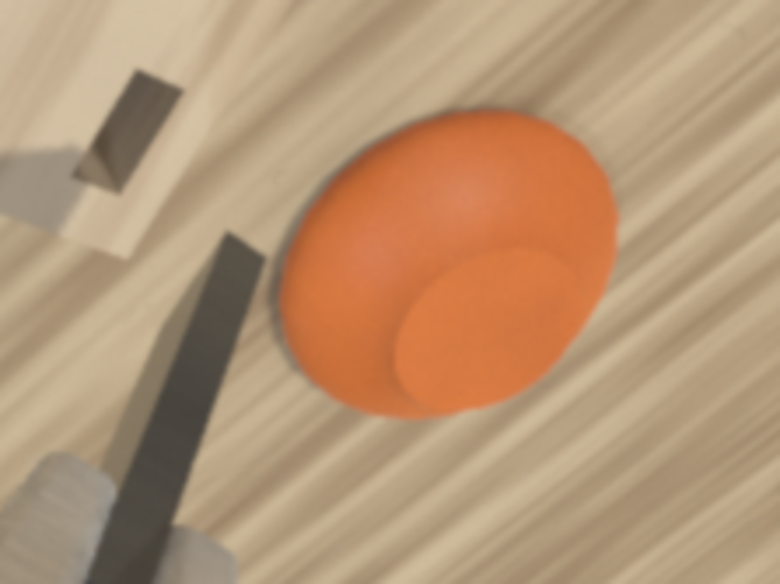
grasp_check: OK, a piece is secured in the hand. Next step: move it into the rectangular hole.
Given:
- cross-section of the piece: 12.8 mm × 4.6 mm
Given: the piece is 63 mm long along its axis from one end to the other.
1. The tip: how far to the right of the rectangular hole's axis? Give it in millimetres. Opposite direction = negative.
0.6
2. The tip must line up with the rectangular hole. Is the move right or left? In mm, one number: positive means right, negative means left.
-0.6
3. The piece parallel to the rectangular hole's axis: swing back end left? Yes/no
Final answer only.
No
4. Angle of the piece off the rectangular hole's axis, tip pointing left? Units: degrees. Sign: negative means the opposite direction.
-19
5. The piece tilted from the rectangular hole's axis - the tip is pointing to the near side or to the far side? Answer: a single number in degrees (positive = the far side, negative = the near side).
25
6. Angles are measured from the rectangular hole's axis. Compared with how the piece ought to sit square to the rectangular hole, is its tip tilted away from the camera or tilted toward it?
Away from the camera
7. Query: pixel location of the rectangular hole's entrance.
[127, 133]
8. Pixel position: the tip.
[213, 292]
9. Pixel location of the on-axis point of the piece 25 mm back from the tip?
[166, 409]
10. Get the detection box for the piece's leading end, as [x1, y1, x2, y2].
[160, 229, 267, 352]
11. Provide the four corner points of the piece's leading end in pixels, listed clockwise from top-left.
[226, 229], [267, 257], [200, 352], [160, 326]
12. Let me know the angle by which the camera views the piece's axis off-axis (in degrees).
26°
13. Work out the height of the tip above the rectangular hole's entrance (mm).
27.7 mm
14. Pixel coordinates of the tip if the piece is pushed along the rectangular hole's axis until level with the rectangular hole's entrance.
[130, 128]
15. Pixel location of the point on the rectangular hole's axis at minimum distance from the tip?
[209, 297]
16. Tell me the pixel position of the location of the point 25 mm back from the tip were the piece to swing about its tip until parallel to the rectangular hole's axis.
[300, 463]
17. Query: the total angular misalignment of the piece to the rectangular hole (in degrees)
31°
